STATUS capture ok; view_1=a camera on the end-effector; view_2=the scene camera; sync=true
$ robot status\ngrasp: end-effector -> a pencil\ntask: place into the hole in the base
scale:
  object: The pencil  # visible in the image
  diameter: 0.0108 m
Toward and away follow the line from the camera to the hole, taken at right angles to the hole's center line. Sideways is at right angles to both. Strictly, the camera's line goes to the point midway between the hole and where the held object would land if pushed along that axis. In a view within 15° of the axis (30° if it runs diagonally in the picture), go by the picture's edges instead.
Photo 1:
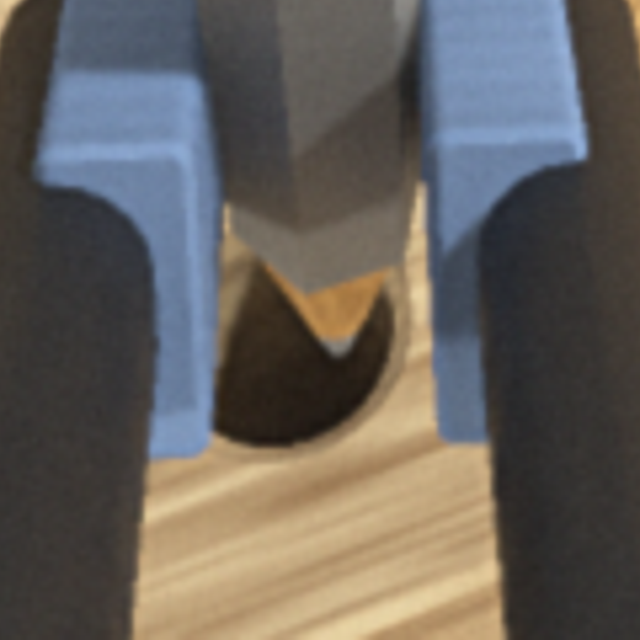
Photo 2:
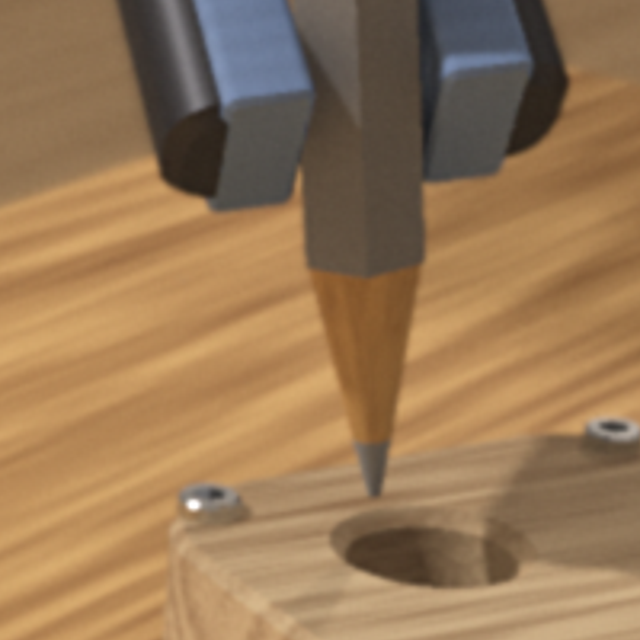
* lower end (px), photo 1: (338, 346)
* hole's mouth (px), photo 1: (274, 322)
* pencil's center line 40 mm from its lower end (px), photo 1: (314, 35)
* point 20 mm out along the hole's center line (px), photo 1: (213, 194)
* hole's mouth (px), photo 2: (433, 546)
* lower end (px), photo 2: (374, 494)
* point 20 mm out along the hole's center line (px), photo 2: (453, 310)
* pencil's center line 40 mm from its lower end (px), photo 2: (354, 19)
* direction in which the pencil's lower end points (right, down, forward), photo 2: [0.06, 0.92, 0.38]
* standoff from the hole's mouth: 3 mm
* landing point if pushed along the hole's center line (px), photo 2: (371, 533)
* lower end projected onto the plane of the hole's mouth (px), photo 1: (347, 366)
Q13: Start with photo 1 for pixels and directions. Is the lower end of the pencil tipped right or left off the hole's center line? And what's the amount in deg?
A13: left, 7°
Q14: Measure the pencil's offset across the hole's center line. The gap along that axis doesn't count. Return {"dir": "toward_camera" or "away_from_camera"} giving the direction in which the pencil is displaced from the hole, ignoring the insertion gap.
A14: {"dir": "toward_camera"}
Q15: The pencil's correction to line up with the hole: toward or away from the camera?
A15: Away
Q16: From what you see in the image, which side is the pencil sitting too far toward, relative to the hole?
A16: The right
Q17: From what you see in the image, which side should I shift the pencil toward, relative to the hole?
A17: The left
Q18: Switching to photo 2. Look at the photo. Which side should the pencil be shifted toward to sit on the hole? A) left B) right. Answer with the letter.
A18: B
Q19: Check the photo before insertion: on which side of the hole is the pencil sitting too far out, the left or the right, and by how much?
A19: The left, 5 mm
